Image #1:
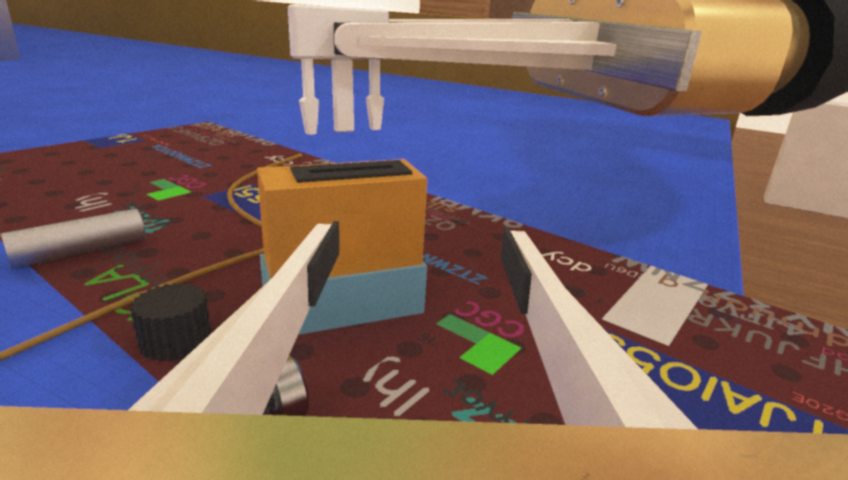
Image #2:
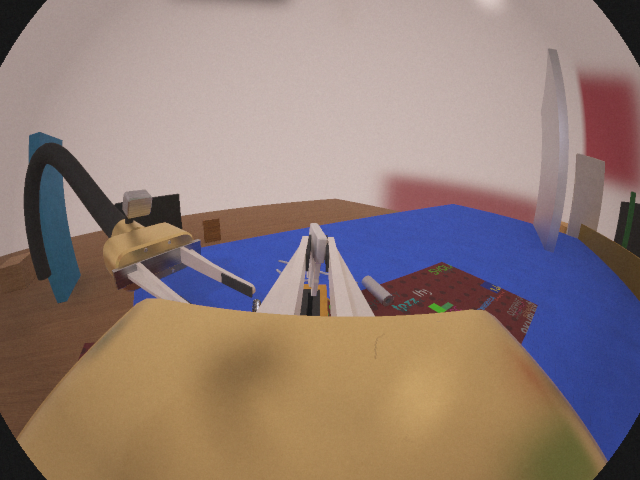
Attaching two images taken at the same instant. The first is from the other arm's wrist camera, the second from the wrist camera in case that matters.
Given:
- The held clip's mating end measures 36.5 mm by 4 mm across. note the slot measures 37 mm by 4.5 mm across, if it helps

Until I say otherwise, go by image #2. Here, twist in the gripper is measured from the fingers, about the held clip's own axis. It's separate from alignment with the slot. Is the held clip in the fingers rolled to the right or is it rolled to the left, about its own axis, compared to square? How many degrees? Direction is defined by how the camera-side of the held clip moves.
10.3 degrees right
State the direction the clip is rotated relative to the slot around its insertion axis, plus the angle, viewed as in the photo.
counterclockwise, 10.3°
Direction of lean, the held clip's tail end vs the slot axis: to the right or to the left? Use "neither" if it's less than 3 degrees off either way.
Right
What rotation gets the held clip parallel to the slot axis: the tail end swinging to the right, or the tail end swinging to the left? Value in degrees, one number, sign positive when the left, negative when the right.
5.4
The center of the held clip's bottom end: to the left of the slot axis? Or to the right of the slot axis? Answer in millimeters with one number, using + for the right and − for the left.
0.5
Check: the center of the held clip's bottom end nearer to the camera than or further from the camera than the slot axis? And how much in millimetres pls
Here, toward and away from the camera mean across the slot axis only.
3.1 mm further
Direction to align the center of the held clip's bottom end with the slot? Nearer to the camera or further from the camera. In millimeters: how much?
3.1 mm nearer
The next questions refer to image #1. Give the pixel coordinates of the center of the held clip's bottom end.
(344, 131)
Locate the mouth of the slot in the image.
(351, 168)
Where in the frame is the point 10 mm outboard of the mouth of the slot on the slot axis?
(351, 146)
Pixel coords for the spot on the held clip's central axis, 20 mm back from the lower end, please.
(342, 81)
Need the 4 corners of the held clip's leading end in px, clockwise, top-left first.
(304, 133), (376, 128), (381, 129), (308, 134)
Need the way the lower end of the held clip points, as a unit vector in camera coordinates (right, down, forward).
[-0.02, 0.94, 0.34]
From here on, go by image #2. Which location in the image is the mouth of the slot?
(309, 303)
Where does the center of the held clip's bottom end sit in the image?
(310, 285)
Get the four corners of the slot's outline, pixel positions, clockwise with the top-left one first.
(308, 292), (313, 292), (311, 317), (305, 316)
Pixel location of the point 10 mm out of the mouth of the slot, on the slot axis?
(310, 293)
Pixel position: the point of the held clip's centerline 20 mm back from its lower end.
(313, 263)
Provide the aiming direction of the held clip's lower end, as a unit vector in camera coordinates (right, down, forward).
[-0.13, 0.94, 0.30]
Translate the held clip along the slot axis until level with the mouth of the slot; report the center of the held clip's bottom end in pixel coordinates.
(310, 301)
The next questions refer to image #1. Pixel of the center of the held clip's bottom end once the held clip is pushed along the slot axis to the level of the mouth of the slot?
(344, 169)
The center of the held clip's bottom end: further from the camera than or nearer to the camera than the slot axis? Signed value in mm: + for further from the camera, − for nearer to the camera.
-0.4
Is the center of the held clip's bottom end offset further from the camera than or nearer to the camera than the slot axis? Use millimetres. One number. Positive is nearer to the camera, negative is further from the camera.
0.4
